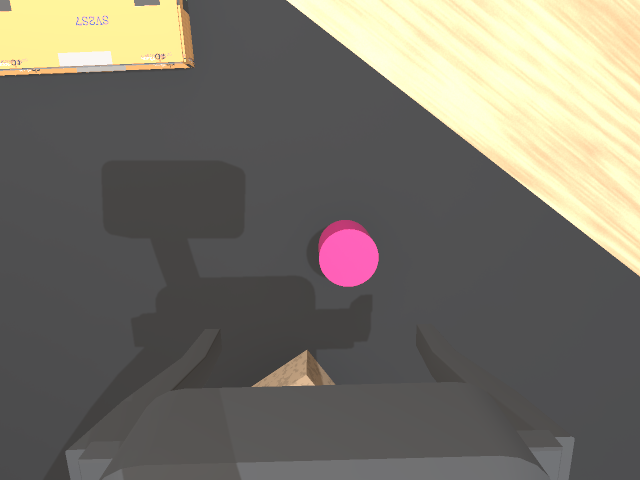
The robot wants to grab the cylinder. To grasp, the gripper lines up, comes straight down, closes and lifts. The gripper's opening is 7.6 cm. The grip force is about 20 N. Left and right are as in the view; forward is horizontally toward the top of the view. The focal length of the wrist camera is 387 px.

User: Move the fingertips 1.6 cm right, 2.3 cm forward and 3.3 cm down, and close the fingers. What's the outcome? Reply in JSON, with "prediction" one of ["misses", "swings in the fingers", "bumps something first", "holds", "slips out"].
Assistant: {"prediction": "misses"}
